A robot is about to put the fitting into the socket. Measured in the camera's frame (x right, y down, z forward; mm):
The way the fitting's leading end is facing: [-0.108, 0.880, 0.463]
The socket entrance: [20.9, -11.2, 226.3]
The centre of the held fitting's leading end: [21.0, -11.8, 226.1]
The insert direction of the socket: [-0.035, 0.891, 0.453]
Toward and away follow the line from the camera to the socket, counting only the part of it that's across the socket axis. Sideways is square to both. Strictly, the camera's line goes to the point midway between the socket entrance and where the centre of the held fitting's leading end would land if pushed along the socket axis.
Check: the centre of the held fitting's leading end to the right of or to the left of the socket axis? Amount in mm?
0.1 mm right
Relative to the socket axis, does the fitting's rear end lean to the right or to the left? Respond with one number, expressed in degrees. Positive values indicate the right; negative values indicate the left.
4
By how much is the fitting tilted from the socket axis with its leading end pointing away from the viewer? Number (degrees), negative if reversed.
0
